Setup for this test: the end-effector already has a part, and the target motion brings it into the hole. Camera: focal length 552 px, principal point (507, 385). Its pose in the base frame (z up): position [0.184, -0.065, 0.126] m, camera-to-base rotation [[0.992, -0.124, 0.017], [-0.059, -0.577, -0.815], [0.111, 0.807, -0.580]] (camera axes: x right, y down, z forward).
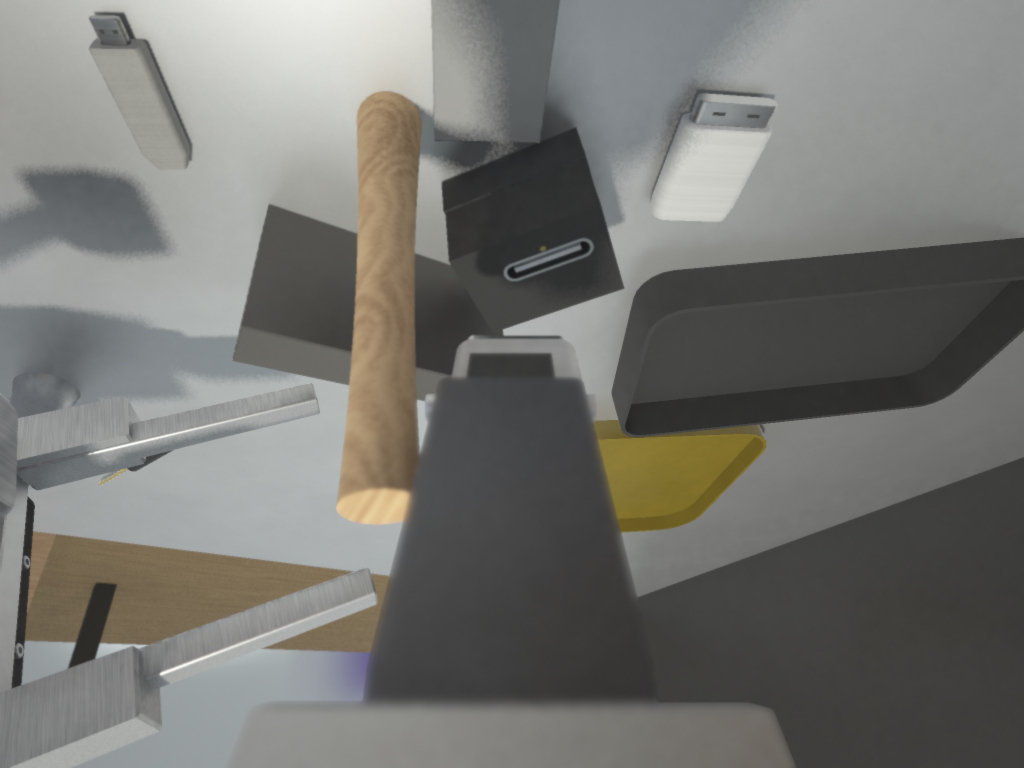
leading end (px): (515, 344)
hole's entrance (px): (548, 260)
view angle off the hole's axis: 43 degrees
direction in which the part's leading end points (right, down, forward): [0.01, -0.51, 0.86]
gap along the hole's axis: 38 mm
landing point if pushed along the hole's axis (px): (502, 259)
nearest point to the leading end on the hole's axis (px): (566, 343)
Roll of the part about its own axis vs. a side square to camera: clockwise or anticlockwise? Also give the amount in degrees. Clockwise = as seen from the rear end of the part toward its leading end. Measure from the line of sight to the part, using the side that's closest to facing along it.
clockwise, 1 degree
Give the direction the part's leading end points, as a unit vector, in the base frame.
[0.08, -0.40, -0.91]
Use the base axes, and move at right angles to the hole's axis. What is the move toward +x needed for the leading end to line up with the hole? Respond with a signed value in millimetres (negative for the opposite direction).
16
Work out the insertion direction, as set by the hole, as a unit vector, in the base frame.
[0.00, 0.00, -1.00]
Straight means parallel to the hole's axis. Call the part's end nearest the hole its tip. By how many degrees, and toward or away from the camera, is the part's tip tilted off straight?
24 degrees, away from the camera.
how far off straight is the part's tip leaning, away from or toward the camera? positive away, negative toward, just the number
+24°
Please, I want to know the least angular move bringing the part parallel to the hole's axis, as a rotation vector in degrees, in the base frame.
[24, 5, 0]
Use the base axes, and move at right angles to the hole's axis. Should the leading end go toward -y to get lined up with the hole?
yes
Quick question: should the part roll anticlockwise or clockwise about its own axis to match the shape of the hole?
anticlockwise
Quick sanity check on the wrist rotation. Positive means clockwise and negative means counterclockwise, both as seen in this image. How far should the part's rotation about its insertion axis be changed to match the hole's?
-22°
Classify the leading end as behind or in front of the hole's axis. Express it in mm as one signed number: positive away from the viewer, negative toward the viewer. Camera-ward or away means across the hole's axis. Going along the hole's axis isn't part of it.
-5
